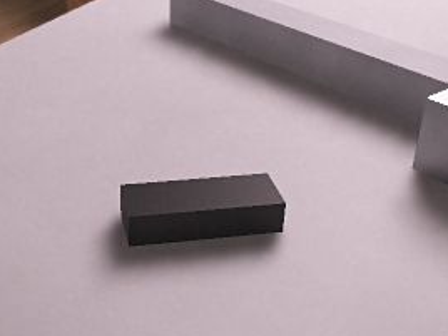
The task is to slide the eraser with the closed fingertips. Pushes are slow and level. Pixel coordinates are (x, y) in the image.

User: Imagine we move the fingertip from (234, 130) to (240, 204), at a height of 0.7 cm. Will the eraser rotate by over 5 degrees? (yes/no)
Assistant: yes
